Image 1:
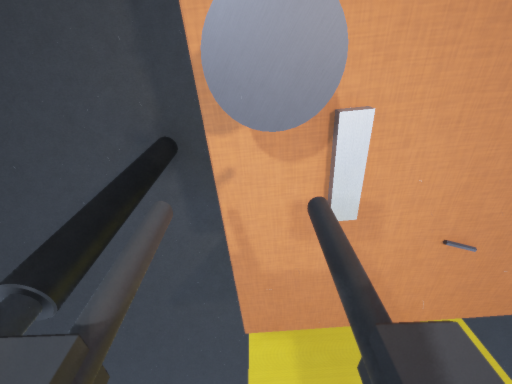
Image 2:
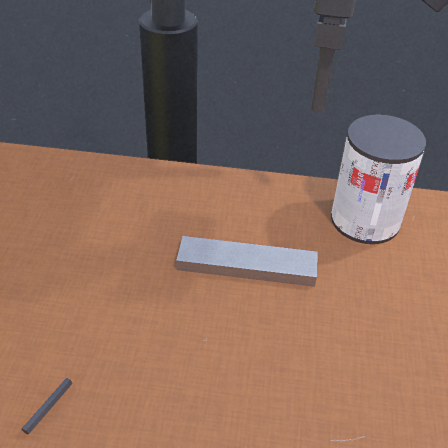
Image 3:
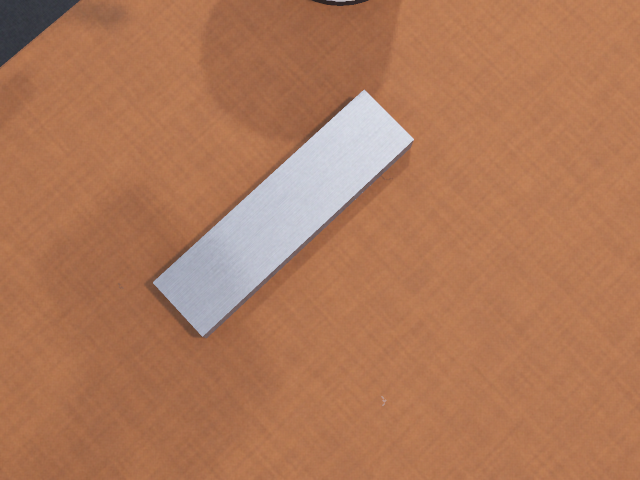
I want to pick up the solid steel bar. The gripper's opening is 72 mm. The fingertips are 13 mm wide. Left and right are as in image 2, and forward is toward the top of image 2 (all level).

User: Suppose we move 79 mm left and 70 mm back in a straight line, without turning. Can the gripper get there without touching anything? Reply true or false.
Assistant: true
